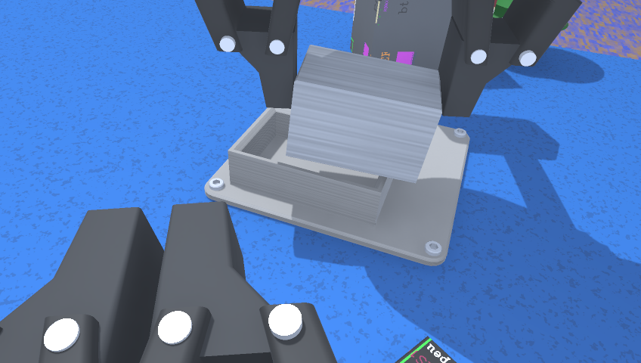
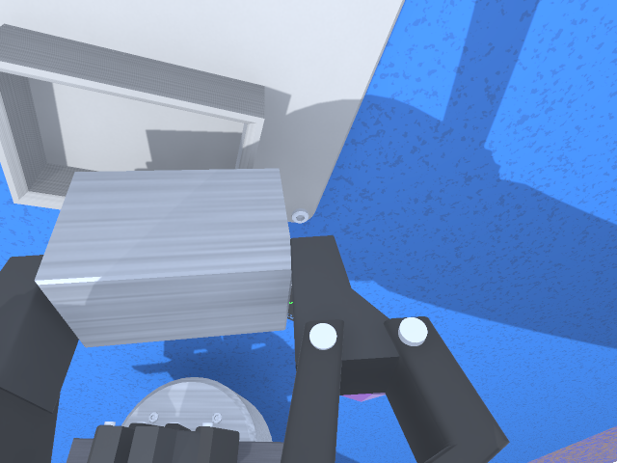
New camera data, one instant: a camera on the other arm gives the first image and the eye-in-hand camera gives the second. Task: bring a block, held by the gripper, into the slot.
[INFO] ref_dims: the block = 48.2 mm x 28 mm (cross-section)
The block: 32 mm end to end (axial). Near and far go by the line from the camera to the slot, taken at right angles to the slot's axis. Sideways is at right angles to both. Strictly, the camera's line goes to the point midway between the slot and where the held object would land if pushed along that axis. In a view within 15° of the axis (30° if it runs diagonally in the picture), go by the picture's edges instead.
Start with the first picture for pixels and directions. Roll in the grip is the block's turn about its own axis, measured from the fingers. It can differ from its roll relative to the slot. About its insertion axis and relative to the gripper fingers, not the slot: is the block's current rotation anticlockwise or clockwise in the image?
clockwise
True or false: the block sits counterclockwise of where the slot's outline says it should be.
True.
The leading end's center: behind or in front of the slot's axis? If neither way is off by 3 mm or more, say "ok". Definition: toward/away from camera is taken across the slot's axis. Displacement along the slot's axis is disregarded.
In front
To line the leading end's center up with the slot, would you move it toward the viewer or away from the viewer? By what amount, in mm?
Away, 10.7 mm
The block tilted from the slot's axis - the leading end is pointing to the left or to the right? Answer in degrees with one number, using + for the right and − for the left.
-4
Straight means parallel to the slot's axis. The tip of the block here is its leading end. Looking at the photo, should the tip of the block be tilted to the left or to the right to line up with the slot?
To the right.
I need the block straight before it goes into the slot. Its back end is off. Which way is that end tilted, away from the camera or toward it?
Toward the camera.
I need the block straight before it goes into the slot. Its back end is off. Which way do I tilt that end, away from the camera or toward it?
Away from the camera.
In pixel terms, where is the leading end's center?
(354, 147)
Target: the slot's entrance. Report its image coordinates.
(320, 142)
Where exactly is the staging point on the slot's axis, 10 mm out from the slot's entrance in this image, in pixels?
(321, 121)
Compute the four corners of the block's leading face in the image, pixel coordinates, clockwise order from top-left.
(301, 116), (414, 140), (413, 183), (287, 156)
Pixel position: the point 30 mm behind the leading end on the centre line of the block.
(370, 79)
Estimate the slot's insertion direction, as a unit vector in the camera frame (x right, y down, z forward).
[-0.06, 0.77, 0.63]
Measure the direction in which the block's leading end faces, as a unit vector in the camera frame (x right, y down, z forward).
[-0.13, 0.73, 0.67]
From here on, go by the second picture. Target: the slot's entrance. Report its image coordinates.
(130, 163)
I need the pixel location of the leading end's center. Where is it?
(188, 208)
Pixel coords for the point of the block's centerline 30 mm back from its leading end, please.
(181, 304)
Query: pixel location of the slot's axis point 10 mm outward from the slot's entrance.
(120, 188)
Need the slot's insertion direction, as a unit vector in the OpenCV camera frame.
[-0.07, -0.72, 0.69]
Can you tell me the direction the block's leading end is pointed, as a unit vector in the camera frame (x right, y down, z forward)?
[-0.14, -0.75, 0.65]
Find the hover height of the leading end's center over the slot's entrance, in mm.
6.3 mm
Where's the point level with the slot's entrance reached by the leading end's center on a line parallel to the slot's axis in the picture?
(191, 193)
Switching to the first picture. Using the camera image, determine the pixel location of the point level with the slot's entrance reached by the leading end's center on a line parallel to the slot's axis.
(352, 160)
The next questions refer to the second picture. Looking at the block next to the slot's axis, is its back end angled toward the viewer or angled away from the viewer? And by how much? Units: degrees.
Away, 1 degree
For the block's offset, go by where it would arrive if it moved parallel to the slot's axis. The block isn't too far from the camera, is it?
Yes, it is.
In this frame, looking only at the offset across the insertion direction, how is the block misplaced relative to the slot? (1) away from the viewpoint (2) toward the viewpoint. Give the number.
1
